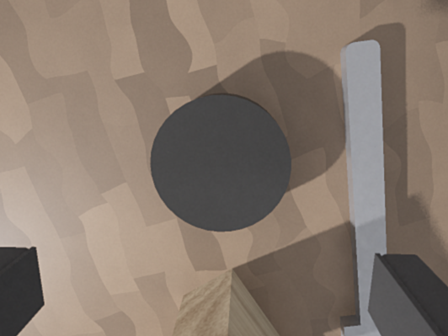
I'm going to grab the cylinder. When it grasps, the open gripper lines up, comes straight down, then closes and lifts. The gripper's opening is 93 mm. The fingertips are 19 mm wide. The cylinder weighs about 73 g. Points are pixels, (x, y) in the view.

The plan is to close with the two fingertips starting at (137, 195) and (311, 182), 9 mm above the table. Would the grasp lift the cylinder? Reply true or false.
true
